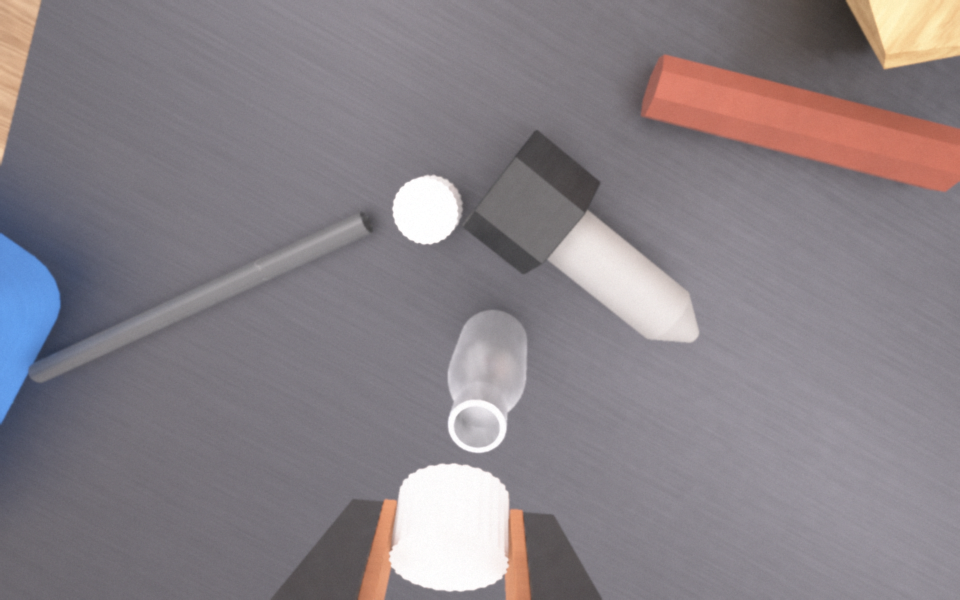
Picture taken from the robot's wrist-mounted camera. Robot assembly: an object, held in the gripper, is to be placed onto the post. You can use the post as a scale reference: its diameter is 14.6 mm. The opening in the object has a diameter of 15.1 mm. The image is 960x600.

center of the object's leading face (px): (454, 497)
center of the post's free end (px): (476, 427)
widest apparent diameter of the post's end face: 58 px
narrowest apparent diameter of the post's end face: 51 px
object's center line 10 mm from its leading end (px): (449, 548)
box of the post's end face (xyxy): [448, 401, 505, 452]
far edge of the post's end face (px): (471, 452)
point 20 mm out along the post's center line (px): (467, 473)
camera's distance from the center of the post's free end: 14.4 cm
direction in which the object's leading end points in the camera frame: [0.04, -0.62, 0.79]
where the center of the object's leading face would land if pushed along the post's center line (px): (473, 408)
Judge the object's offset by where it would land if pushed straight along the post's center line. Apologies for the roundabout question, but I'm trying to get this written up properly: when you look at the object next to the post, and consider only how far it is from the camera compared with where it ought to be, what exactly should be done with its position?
Move it farther from the camera
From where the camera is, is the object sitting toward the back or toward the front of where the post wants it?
front
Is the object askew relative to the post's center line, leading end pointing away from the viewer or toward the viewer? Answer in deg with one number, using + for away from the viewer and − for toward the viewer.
-21
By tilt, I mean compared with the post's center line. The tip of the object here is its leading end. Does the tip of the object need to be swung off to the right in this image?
Yes.
